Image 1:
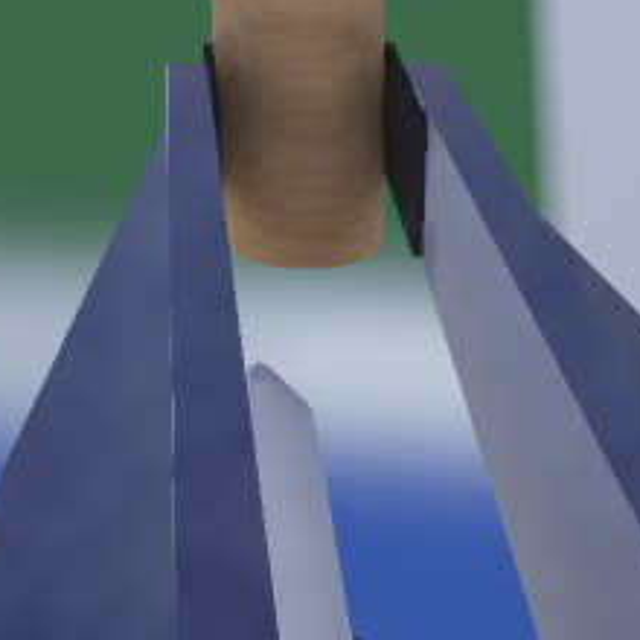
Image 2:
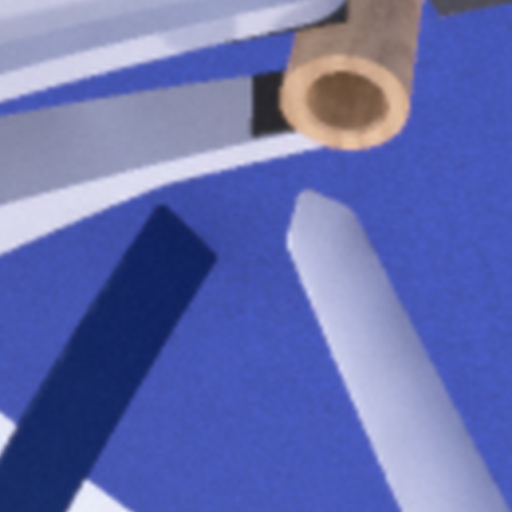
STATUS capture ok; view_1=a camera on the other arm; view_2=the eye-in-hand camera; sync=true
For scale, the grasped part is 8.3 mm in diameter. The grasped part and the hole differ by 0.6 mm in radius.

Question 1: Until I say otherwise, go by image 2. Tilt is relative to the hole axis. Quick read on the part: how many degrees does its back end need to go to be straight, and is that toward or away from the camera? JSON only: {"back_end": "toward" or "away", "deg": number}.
{"back_end": "away", "deg": 17}
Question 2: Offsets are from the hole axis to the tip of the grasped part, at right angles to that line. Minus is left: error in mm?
-2.4 mm
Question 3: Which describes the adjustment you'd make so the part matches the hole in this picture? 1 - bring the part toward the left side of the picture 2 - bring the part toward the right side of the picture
2
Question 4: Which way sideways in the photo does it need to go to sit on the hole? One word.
right
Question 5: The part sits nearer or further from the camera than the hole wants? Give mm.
Further, 4.9 mm.
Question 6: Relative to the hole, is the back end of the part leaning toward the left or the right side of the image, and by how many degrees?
Toward the right side, 20 degrees
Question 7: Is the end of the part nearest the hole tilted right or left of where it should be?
left
